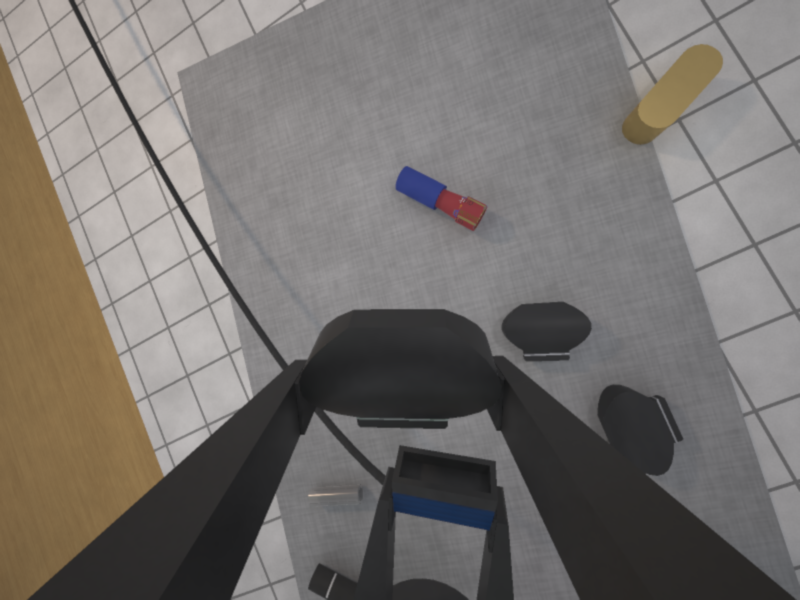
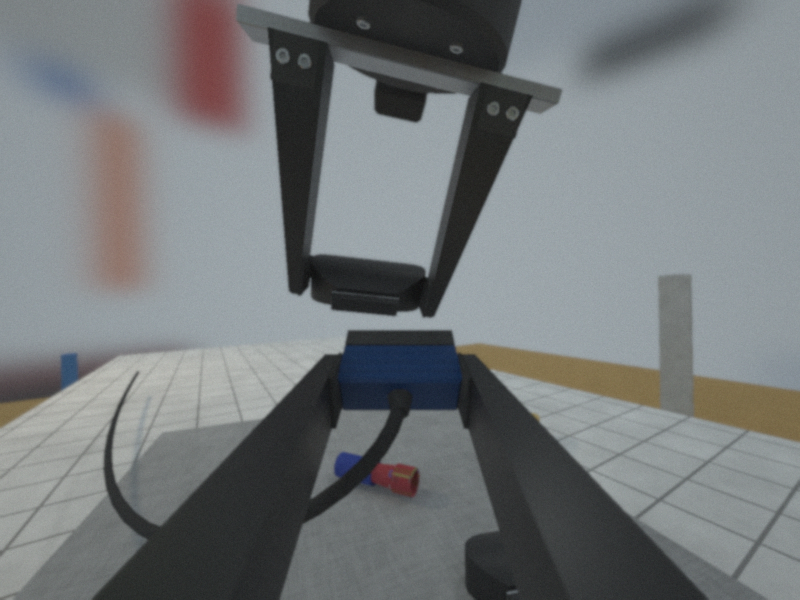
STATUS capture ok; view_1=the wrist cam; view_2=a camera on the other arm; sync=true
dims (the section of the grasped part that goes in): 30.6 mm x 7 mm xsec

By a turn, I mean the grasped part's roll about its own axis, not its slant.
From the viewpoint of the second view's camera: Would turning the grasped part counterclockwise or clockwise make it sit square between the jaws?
clockwise
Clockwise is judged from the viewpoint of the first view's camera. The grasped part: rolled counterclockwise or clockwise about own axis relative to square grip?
clockwise
